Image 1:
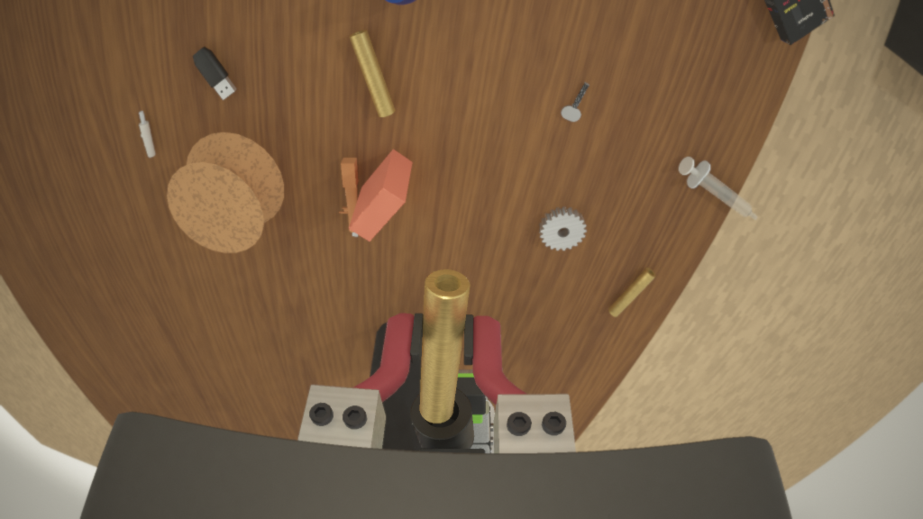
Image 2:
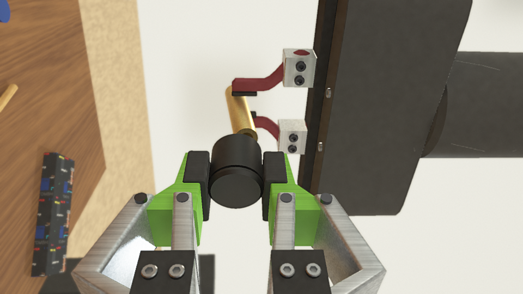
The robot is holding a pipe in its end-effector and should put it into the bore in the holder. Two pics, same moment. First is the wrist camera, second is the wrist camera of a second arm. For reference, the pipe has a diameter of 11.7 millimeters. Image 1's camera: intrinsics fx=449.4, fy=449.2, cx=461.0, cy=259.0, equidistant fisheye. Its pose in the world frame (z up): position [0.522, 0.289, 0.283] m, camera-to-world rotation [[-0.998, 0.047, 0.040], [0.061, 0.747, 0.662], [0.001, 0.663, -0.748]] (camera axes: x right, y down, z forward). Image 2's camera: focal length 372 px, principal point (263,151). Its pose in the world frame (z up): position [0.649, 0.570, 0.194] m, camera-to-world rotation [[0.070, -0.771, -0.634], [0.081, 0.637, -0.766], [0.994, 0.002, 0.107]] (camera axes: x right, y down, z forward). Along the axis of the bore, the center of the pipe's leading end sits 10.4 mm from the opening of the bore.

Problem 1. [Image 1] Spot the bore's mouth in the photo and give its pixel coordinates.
(440,411)

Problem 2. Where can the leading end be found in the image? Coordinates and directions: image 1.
(436,409)

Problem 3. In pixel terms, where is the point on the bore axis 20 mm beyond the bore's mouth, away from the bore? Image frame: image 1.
(435,385)

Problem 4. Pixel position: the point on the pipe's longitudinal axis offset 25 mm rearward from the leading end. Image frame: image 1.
(440,364)

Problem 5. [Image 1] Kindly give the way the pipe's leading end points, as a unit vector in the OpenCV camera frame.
[-0.09, 0.79, 0.60]

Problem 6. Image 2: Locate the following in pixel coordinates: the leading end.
(246,138)

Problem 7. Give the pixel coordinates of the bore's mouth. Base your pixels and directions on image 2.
(236,153)

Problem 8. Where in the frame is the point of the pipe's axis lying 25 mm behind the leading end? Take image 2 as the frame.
(240,116)

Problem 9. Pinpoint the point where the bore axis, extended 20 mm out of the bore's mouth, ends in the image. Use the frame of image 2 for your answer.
(237,127)

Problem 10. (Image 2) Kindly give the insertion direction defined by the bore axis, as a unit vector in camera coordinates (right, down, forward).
[0.04, 0.64, -0.77]

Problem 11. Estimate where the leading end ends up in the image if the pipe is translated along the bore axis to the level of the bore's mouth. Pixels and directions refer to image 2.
(246,152)

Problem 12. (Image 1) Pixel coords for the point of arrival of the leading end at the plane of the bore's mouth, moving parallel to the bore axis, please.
(439,421)

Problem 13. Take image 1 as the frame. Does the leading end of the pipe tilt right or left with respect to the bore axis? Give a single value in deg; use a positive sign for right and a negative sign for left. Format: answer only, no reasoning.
-10.0

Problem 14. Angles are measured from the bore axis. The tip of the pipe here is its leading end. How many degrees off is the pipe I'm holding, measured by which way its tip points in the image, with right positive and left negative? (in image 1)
-10.0°

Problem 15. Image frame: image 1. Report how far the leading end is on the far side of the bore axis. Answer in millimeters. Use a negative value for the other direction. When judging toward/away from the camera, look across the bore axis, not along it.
-4.1

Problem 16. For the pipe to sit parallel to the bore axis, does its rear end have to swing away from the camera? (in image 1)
no

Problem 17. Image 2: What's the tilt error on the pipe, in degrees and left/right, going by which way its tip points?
7.1° right

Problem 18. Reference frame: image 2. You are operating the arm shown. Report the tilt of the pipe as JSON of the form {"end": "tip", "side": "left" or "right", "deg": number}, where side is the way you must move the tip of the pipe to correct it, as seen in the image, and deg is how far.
{"end": "tip", "side": "left", "deg": 7.1}
